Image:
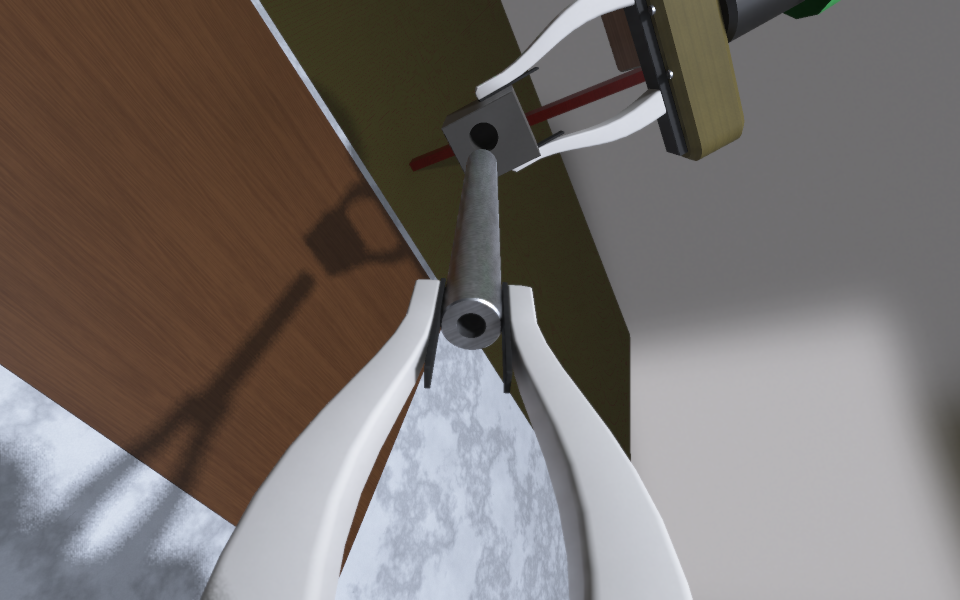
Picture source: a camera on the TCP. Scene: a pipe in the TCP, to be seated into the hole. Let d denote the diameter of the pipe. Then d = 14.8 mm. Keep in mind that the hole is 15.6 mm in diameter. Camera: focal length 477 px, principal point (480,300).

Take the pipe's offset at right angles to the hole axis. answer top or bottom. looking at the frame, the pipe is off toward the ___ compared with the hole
bottom
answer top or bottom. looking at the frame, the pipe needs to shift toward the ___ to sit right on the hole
top
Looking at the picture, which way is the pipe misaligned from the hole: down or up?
Down
